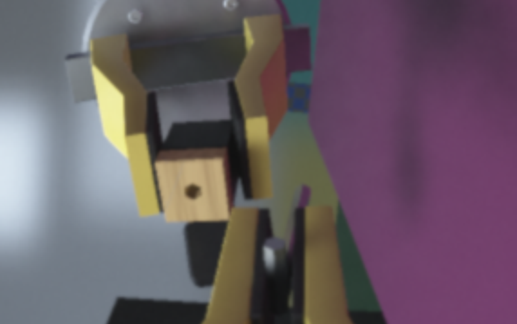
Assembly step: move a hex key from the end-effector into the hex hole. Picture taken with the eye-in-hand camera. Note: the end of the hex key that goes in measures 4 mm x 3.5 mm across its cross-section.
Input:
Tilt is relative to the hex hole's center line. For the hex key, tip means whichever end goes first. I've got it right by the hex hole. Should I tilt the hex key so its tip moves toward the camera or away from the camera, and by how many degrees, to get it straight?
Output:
Tip away from the camera, 3°
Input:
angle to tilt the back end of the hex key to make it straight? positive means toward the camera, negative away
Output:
+3°
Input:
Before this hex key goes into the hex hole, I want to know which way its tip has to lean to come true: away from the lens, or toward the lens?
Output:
Away from the lens
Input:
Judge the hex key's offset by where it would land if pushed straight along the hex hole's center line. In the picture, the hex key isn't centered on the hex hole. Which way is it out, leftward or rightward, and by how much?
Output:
Rightward, 25.7 mm
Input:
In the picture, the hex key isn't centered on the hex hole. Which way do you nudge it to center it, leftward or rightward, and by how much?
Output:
Leftward, 25.7 mm
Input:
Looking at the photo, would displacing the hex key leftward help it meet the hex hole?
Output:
Yes
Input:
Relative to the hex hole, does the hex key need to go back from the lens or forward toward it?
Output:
Back from the lens, 6.6 mm.
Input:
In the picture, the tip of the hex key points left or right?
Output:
right
